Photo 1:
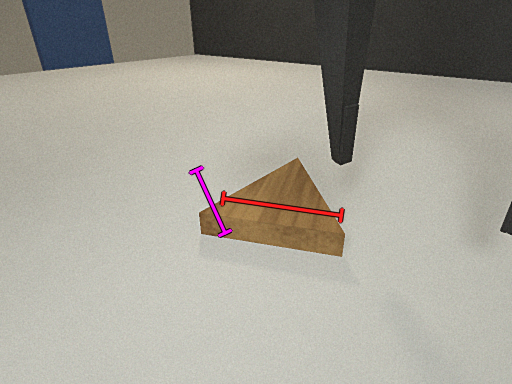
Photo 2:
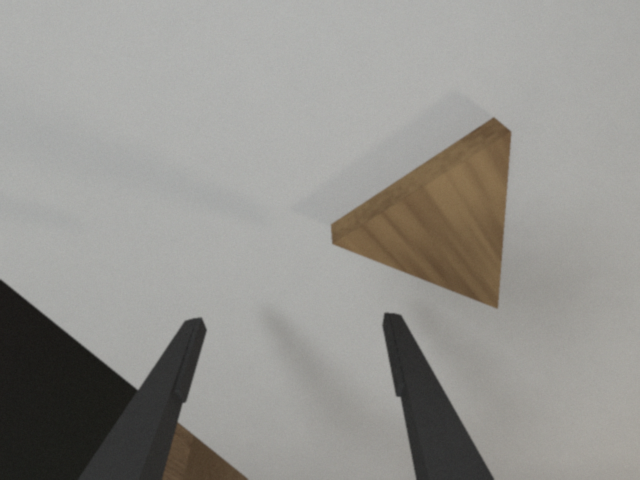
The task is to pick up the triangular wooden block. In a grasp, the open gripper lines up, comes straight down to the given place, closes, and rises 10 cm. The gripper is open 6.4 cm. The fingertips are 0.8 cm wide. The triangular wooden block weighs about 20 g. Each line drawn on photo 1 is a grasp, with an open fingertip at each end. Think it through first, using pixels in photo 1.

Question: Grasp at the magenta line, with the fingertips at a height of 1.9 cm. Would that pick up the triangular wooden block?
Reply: Open fingertips: (196, 170) and (225, 233)
Way in: clear.
Between the pads: nothing. They close 0.7 cm short of it.
Answer: No
